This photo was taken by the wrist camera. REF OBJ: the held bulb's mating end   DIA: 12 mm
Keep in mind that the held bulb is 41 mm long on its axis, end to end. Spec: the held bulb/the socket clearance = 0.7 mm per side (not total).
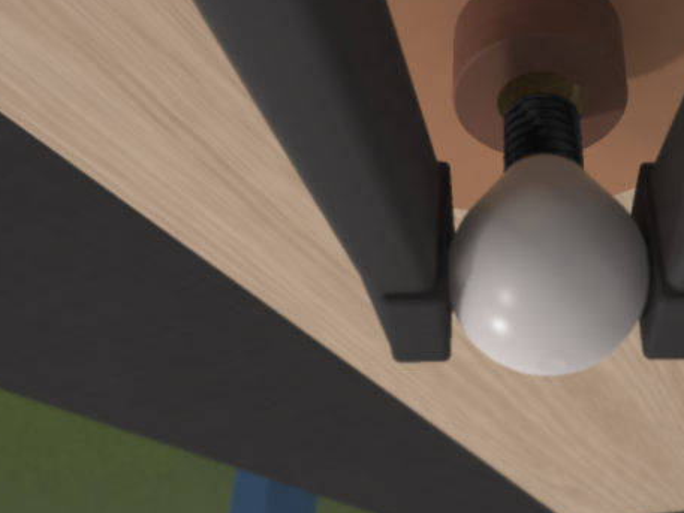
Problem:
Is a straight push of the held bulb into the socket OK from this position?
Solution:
Yes. It's lined up and straight, so push it straight in.
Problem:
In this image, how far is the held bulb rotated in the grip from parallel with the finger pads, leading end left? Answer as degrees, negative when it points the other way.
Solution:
0
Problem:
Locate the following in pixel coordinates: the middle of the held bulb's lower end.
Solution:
(541, 118)
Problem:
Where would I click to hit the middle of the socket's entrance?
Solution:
(540, 103)
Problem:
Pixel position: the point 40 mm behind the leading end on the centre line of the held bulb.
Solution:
(550, 355)
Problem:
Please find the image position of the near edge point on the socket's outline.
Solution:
(539, 71)
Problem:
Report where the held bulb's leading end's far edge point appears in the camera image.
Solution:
(542, 143)
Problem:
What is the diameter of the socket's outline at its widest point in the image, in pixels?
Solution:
87 px
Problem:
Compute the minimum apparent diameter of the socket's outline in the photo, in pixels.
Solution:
61 px
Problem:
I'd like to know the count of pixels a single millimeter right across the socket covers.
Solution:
6.5
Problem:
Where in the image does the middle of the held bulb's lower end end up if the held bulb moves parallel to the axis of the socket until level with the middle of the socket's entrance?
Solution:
(541, 103)
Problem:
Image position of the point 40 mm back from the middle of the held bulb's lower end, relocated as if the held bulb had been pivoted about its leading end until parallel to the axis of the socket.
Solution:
(551, 355)
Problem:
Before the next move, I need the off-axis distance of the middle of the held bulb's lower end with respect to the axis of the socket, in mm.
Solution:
0.1 mm
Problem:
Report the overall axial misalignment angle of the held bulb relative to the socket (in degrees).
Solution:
0°
